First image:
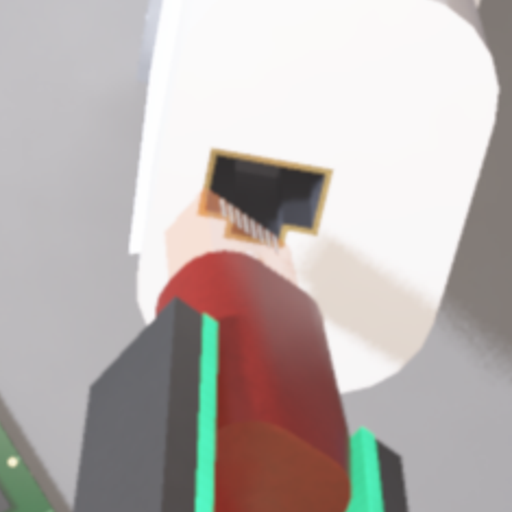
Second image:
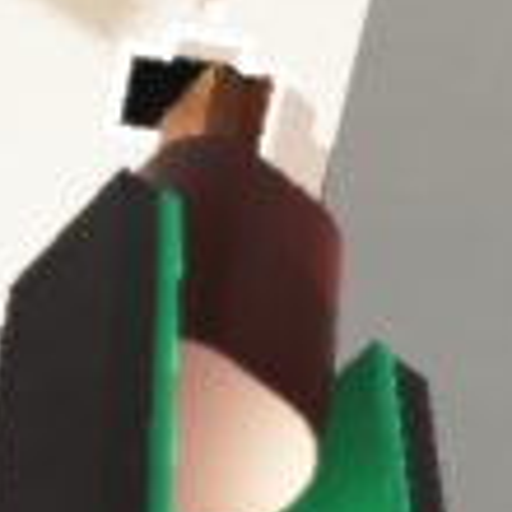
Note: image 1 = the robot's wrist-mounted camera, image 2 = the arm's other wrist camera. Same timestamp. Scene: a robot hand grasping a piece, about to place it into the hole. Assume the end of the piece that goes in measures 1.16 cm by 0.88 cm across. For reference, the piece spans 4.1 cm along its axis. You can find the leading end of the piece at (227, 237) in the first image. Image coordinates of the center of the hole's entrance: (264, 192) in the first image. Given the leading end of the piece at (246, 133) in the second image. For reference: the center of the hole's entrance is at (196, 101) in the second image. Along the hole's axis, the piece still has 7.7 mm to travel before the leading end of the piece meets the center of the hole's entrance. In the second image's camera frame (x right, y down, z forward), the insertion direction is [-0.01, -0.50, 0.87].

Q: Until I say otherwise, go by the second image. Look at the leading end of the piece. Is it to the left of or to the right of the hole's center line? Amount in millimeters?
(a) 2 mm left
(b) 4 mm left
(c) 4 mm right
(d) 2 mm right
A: c
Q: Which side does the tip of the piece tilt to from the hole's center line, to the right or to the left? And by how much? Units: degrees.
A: 5° right
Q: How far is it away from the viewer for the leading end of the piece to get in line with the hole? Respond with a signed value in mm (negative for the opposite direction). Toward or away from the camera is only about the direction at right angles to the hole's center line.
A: +1
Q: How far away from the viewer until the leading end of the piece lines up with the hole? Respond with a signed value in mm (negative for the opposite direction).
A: +1
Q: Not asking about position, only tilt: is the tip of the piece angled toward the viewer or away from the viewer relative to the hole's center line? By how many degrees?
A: 1° away
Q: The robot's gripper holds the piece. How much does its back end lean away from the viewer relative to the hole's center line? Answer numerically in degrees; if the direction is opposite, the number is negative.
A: -1
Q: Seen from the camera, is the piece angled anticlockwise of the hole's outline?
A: No
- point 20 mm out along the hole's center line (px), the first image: (266, 289)
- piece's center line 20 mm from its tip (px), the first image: (243, 345)
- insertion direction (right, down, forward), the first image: [-0.01, -0.54, 0.84]
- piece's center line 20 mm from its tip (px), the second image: (225, 263)
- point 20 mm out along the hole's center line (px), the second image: (195, 227)
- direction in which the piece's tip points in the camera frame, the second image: [0.08, -0.49, 0.87]
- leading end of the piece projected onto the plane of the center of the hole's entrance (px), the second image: (245, 88)
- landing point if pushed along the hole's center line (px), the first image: (228, 202)
